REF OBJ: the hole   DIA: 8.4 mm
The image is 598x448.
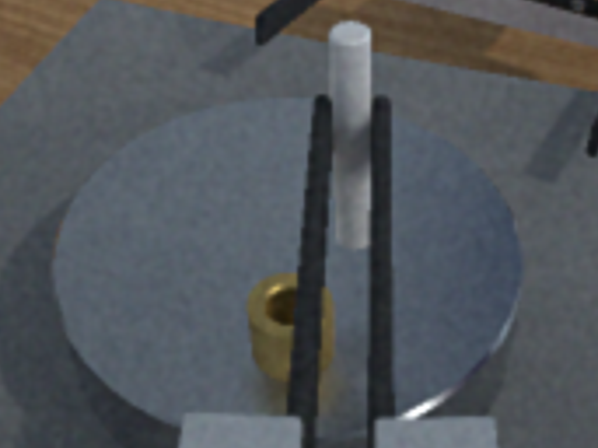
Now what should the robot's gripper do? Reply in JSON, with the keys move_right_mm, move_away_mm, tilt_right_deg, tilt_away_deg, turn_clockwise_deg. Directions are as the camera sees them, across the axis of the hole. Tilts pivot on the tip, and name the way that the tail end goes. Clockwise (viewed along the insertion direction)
{"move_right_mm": -11.4, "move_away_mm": -12.2, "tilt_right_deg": 1, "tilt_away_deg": -2, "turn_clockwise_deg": 0}
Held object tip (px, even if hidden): (354, 238)
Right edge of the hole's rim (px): (314, 303)
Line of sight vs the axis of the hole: 40°
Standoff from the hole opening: 3 mm
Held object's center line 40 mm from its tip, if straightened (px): (356, 57)
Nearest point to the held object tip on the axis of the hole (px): (289, 292)
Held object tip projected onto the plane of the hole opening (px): (354, 250)
